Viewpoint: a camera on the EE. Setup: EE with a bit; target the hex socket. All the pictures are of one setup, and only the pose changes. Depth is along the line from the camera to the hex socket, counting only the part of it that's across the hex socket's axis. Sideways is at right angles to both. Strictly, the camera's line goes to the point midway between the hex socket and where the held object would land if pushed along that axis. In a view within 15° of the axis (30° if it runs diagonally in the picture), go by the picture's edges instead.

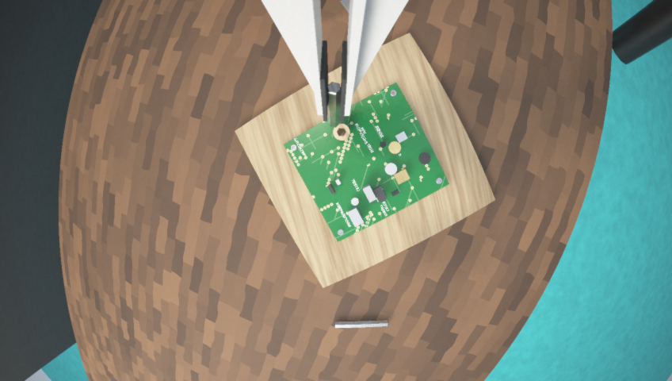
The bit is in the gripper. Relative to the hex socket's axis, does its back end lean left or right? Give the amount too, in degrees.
5.7 degrees right

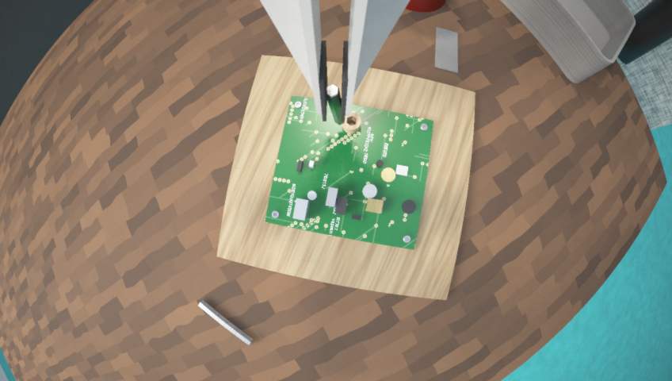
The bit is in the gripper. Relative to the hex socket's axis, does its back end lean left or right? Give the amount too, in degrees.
3.1 degrees left

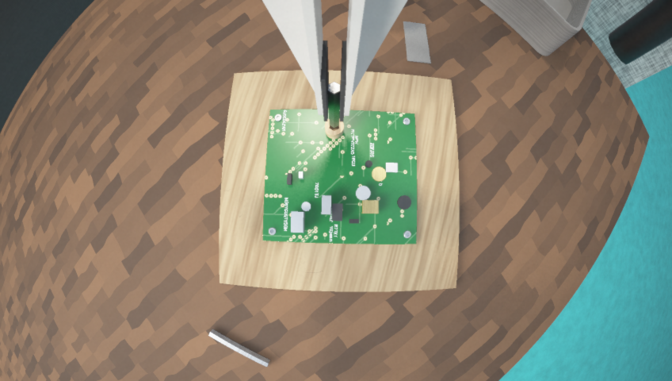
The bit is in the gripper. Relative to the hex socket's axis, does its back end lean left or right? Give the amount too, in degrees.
0.0 degrees

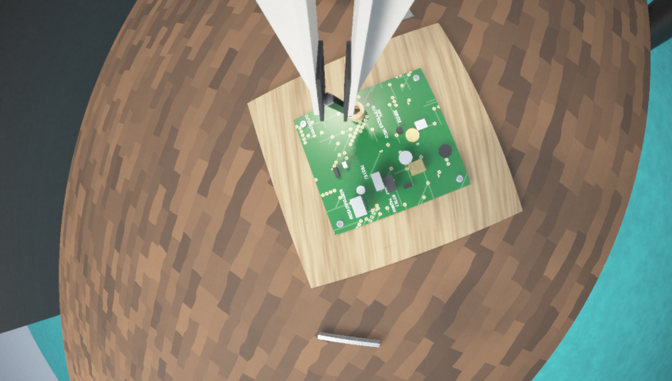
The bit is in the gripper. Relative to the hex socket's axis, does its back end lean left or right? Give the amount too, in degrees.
6.9 degrees left

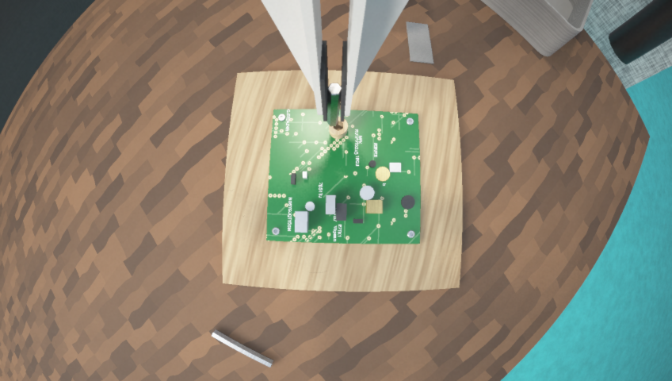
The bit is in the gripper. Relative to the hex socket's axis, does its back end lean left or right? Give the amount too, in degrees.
1.6 degrees right

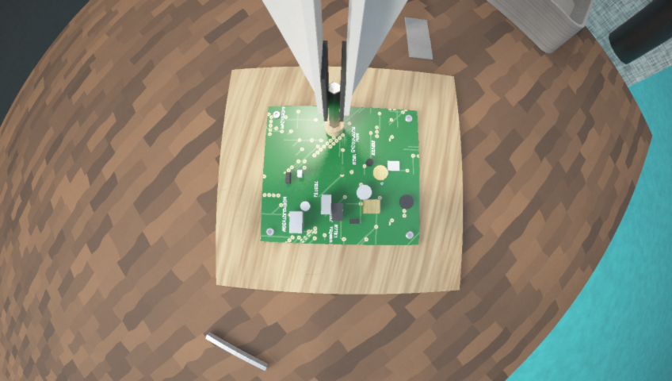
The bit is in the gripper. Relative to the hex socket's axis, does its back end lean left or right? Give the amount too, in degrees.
0.1 degrees right

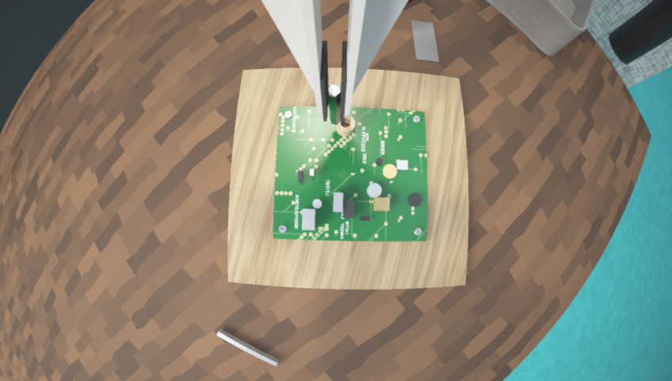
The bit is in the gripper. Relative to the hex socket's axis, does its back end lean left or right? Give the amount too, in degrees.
0.7 degrees left

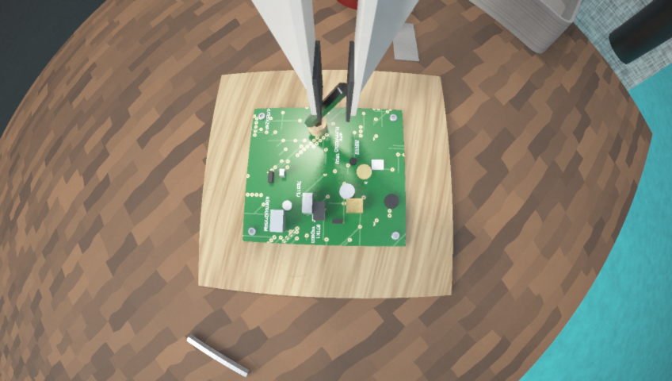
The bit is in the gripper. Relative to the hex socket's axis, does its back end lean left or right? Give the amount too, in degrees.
23.7 degrees right
